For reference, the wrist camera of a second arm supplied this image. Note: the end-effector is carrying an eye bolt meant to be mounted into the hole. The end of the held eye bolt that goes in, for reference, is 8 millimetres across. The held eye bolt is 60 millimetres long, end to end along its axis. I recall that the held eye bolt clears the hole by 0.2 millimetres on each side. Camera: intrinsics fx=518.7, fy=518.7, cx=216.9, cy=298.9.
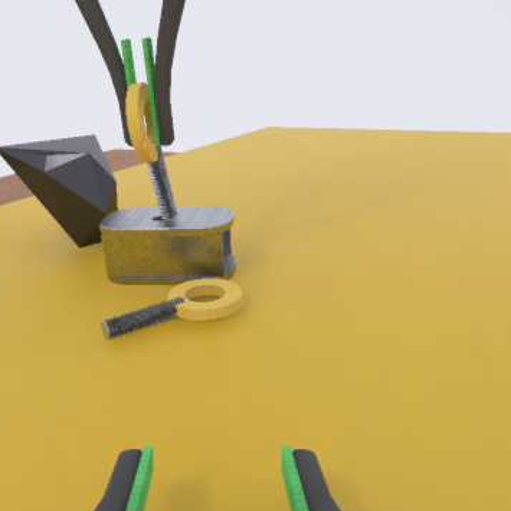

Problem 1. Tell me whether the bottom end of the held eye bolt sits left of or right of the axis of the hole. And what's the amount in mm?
right, 4.4 mm

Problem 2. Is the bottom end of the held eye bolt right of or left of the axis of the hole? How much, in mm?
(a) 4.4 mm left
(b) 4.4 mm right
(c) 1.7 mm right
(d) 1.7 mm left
b

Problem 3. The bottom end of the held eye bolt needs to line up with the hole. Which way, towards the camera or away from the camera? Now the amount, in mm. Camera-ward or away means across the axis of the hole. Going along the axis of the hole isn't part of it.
Can't tell exactly from this view: probably between 5.0 mm towards and 6.0 mm away. A closer look or another angle would help.

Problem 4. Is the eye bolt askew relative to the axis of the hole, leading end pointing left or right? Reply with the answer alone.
right

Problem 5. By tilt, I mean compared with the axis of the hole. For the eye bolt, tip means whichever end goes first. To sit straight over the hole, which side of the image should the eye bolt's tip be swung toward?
Left

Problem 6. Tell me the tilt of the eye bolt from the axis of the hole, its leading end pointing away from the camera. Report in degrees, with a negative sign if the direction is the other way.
13.2

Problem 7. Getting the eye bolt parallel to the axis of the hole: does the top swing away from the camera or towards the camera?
away

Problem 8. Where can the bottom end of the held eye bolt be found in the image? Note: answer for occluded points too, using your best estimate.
(169, 215)

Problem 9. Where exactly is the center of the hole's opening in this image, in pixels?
(160, 218)

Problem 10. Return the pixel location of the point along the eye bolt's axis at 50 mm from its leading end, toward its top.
(141, 110)

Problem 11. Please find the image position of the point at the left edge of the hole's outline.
(151, 219)

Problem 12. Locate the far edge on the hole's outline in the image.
(160, 216)

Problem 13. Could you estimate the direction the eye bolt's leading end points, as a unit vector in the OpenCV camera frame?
[0.17, 0.76, 0.63]

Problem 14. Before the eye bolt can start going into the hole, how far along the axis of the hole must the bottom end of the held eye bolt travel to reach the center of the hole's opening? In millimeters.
1.1 mm

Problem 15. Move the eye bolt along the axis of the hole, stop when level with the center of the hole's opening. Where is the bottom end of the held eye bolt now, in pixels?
(169, 218)
